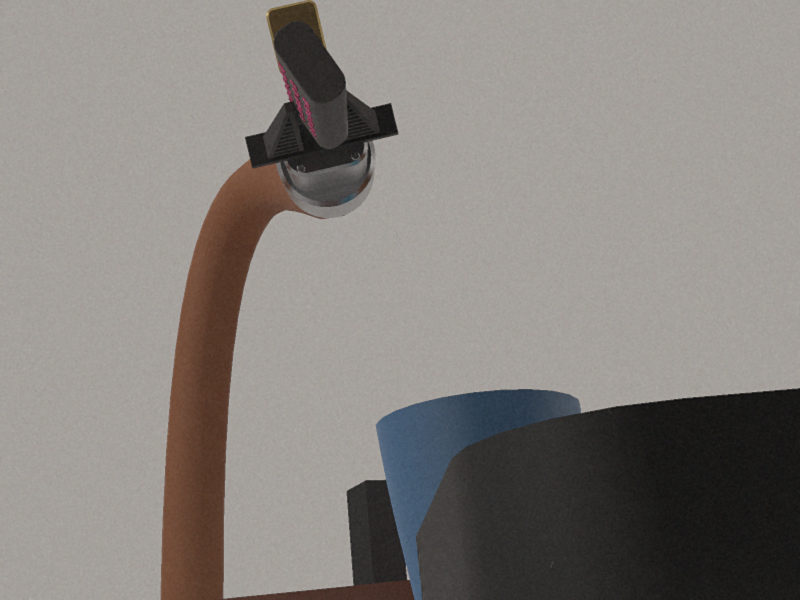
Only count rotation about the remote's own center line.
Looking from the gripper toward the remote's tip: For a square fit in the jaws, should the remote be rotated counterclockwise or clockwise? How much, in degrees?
Counterclockwise, 22 degrees
